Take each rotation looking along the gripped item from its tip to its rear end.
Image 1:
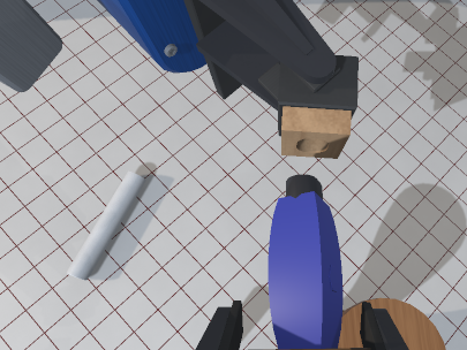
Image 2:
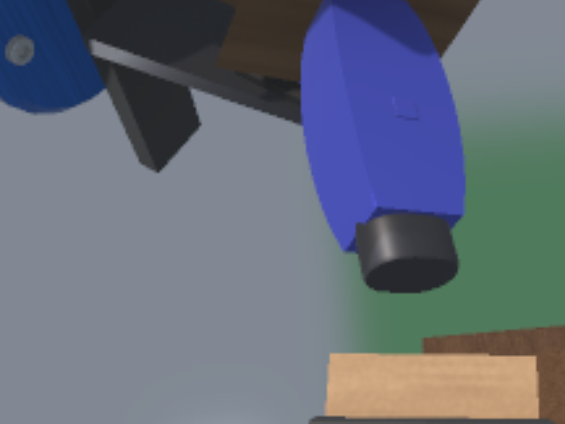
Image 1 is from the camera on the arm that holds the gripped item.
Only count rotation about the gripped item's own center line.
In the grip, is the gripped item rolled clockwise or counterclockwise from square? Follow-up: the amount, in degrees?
clockwise, 24°
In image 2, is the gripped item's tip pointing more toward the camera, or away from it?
toward
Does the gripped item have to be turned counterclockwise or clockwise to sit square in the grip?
counterclockwise
